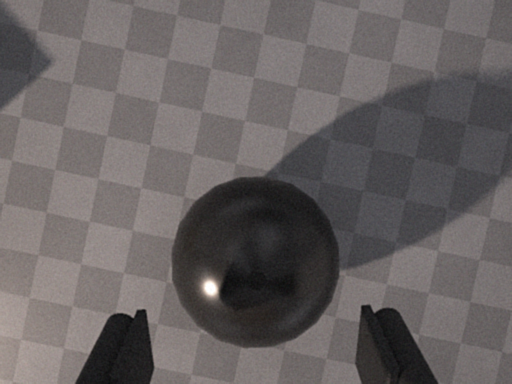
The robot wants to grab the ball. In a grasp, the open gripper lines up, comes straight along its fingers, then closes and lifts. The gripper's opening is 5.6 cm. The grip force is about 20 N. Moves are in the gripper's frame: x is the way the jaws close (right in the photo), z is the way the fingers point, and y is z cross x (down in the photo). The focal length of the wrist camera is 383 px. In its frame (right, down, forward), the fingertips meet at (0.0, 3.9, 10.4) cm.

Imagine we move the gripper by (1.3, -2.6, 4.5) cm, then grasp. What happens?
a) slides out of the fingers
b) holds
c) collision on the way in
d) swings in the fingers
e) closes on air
c
